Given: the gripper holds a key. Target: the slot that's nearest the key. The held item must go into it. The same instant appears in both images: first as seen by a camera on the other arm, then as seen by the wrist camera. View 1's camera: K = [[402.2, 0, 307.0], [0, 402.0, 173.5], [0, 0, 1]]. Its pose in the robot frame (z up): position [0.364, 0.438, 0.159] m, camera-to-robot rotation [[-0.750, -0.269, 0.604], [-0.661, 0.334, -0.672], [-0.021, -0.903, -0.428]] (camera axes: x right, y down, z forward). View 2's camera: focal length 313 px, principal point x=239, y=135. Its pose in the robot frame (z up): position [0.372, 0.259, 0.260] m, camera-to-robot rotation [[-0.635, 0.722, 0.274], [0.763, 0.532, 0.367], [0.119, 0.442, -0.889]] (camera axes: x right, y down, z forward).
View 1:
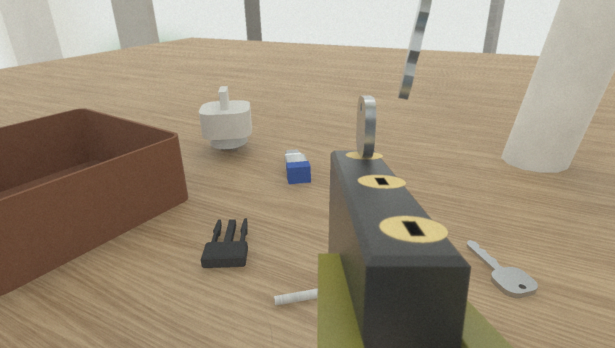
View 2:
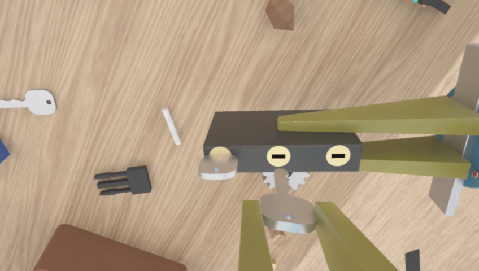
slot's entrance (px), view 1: x=381, y=181
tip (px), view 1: x=402, y=98
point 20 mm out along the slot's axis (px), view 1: x=385, y=110
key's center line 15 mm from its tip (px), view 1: x=416, y=40
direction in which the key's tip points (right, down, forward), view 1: [-0.18, 0.95, 0.25]
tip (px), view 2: x=281, y=171
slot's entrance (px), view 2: x=278, y=156
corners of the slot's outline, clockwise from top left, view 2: x=271, y=154, x=285, y=154, x=285, y=158, x=271, y=158
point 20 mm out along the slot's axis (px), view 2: x=280, y=175
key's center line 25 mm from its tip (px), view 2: x=284, y=192
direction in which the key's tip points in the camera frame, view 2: [0.07, -0.26, 0.96]
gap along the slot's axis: 23 mm
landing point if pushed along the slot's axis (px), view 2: x=278, y=149
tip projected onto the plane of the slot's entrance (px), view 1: x=396, y=181
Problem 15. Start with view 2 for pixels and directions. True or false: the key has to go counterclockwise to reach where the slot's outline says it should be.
True.
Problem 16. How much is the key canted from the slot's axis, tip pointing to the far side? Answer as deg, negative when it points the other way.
10
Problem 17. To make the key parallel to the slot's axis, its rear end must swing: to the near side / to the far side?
far side
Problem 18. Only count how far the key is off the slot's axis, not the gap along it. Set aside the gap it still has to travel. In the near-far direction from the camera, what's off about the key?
It's too near the camera.
